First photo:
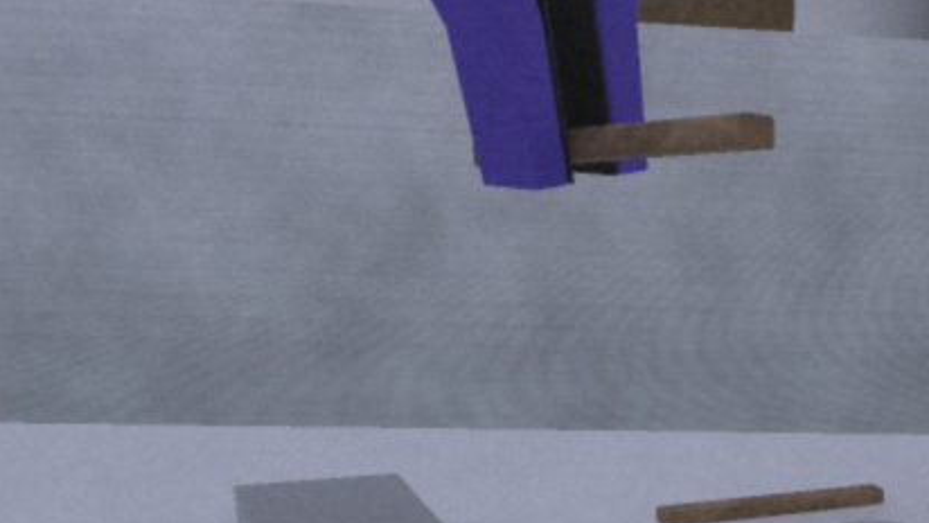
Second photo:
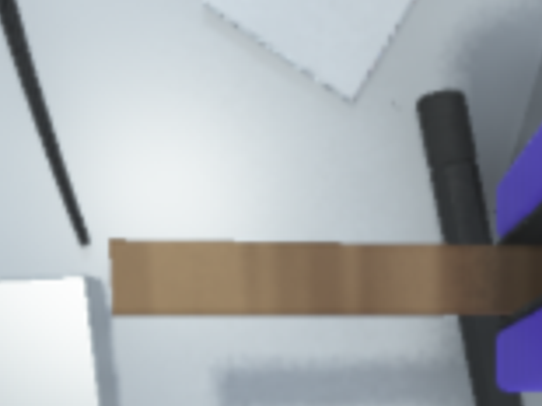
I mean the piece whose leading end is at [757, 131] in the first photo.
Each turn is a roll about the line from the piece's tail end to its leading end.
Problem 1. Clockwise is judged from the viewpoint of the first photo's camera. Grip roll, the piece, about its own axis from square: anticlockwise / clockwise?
Clockwise
